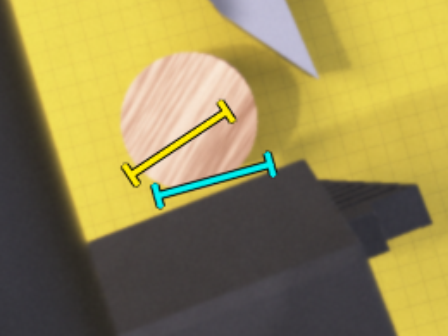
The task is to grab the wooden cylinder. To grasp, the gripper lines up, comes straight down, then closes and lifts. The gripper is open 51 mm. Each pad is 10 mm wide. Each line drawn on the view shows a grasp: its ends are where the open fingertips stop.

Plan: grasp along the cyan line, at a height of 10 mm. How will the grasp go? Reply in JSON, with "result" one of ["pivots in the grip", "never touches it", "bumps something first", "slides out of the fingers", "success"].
{"result": "slides out of the fingers"}
